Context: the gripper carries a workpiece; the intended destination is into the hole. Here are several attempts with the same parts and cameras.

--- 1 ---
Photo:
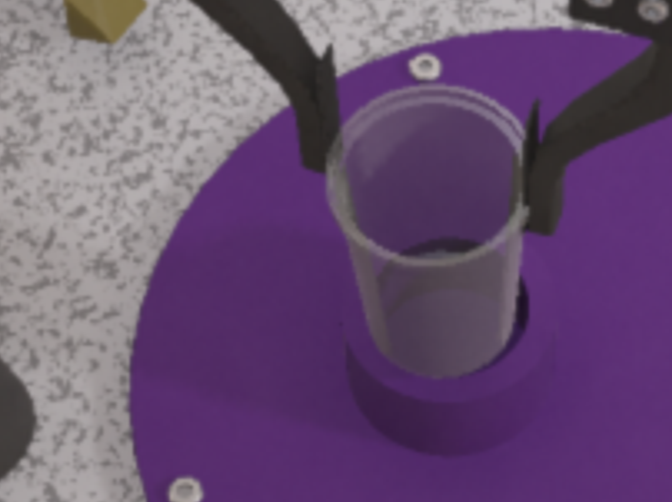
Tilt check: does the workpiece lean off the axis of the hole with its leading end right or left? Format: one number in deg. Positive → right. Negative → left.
1
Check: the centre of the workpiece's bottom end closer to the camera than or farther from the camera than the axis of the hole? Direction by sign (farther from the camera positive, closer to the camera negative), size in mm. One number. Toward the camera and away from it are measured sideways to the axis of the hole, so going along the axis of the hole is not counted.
-5.1
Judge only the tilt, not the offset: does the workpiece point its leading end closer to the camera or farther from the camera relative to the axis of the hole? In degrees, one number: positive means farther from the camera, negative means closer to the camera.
1
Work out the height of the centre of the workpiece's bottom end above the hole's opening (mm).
6.4 mm

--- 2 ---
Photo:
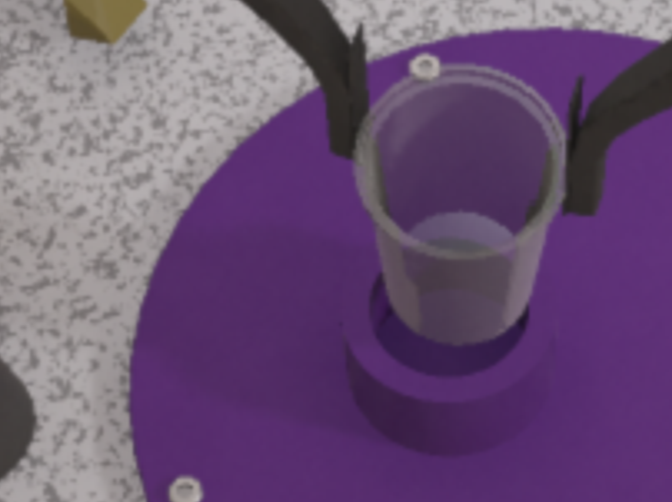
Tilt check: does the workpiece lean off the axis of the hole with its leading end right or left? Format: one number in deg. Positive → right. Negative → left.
-1
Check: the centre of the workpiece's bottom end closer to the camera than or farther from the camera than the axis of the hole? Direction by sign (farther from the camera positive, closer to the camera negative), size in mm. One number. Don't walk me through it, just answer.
-0.3
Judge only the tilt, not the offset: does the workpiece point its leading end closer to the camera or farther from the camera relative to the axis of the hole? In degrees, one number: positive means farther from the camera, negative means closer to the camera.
8
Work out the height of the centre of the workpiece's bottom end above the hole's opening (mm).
11.6 mm

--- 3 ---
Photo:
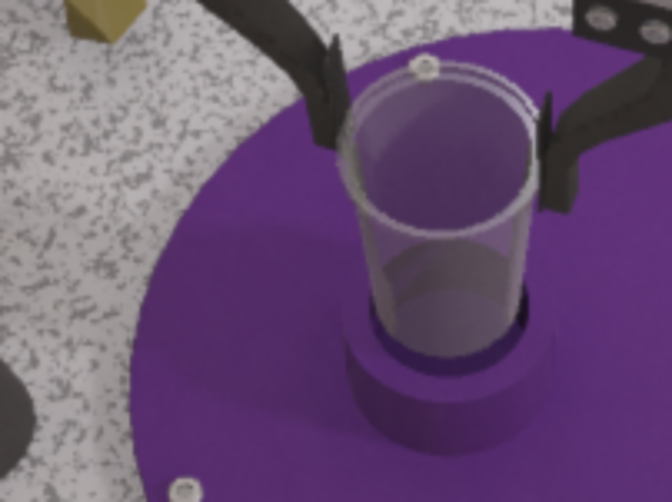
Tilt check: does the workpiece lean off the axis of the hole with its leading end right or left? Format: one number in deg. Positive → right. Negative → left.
0
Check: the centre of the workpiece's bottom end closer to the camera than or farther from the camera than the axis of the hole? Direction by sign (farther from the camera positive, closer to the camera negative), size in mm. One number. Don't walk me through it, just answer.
0.0
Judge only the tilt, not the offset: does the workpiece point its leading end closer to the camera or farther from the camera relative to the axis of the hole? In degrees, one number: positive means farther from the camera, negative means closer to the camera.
0
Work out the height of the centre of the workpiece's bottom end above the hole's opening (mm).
5.1 mm
